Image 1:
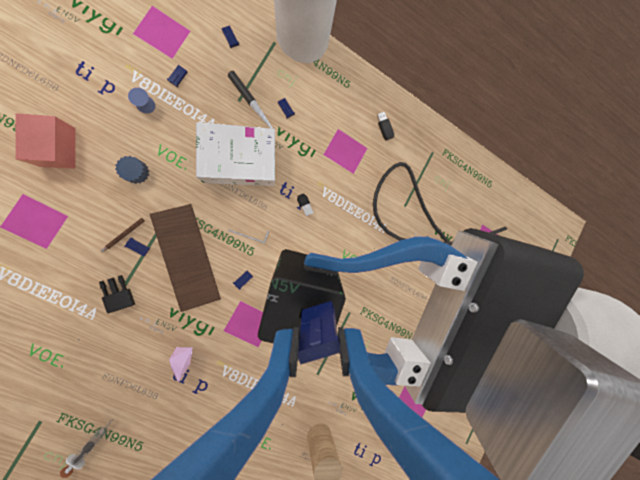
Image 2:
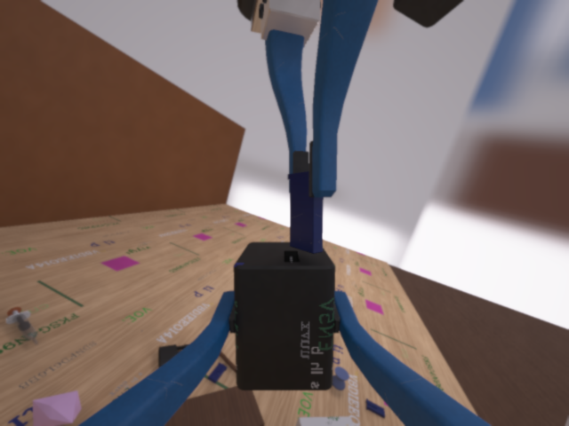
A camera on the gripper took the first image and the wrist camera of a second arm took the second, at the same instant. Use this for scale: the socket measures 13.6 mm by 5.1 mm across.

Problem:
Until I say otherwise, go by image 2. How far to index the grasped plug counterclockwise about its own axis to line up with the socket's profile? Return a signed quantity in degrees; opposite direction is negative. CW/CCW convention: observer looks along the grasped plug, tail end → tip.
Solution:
-35
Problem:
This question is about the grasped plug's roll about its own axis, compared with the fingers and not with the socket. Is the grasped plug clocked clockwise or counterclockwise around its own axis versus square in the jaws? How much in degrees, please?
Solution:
18 deg counterclockwise
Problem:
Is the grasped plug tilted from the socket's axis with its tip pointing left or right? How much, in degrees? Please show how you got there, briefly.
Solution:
Tip at (305, 249)
20 mm back along its center line: (305, 191)
If it were straight, that would be at (305, 191)
The difference has a component of 0.1 px left
At about 2.95 px/mm, that's 0.1 / 2.95 = 0.0 mm
Its tail end leans asin(0.0 / 20) = 0° that way
=> 0 deg
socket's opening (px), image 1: (315, 316)
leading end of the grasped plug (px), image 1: (318, 309)
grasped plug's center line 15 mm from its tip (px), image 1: (318, 331)
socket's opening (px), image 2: (291, 256)
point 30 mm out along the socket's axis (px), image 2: (291, 168)
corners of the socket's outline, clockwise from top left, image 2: (284, 250), (297, 250), (300, 262), (283, 262)
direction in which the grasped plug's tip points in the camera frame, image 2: [0.00, 1.00, 0.07]
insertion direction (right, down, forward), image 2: [0.00, 0.99, 0.10]
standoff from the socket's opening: 2.4 mm
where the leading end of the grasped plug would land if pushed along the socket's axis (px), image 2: (305, 256)
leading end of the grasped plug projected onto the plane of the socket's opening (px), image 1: (318, 306)
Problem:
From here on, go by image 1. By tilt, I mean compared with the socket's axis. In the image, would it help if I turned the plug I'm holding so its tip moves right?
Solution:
No
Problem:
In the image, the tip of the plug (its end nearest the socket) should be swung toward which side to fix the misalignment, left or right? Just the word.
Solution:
left
